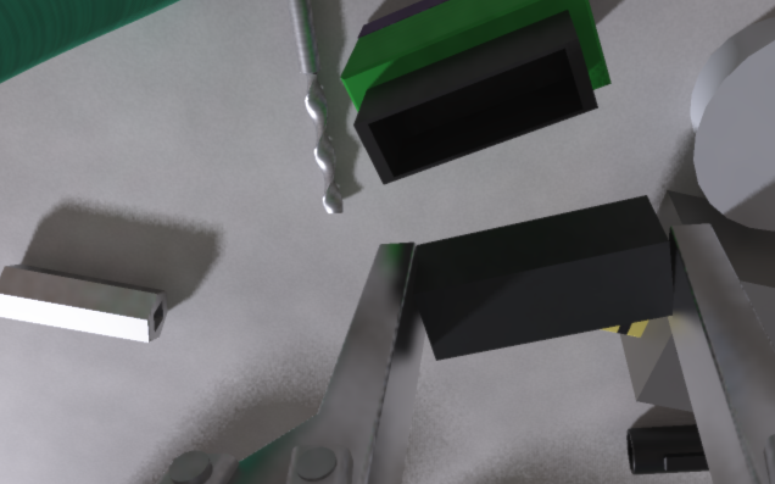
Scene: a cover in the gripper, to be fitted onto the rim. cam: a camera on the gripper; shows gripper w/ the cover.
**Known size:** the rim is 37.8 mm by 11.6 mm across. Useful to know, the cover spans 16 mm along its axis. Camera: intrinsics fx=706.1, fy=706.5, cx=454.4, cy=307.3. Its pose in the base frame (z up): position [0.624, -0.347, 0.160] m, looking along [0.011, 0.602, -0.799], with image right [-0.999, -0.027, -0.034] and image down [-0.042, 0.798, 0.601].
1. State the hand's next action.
Tilt the cover's back end 2° left, pivoting on its leading end. Turn it 8° counterclockwise, as seen from its back end. Shift the cover 9.3 mm left and 26.2 mm to the near side. Then push it straight on.
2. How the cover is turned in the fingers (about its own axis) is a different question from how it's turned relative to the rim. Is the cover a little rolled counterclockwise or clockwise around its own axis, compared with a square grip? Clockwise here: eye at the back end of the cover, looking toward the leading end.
Counterclockwise
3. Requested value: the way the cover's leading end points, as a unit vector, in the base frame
[0.04, 0.02, -1.00]
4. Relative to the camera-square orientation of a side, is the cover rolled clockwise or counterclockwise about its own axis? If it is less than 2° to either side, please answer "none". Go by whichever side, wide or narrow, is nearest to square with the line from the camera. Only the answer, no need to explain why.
none
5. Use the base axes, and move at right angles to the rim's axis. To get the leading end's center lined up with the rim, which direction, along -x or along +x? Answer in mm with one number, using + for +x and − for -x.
+12.3
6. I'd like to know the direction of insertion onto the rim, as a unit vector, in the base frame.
[0.00, 0.00, -1.00]
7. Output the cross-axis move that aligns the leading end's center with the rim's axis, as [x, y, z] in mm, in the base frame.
[12.3, -24.9, 0.0]
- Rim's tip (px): (474, 116)
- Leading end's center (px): (536, 253)
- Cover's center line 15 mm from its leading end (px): (545, 302)
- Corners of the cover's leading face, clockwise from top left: (417, 243), (646, 194), (653, 263), (437, 307)
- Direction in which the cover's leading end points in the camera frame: [0.00, -0.59, 0.81]
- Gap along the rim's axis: 1.0 mm
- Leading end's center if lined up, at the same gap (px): (474, 119)
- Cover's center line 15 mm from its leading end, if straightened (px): (541, 303)
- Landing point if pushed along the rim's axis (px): (536, 250)
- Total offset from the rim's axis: 27.8 mm
